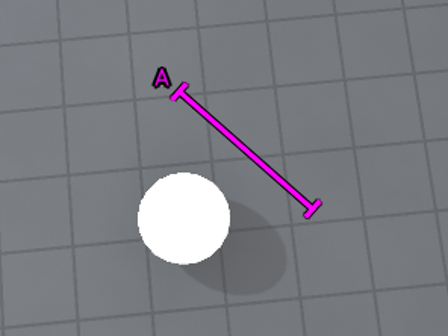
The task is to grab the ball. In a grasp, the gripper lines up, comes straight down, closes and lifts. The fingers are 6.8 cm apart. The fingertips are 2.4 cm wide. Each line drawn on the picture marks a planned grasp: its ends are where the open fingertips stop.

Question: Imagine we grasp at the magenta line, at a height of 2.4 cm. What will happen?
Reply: The fingers miss it, and close on air.
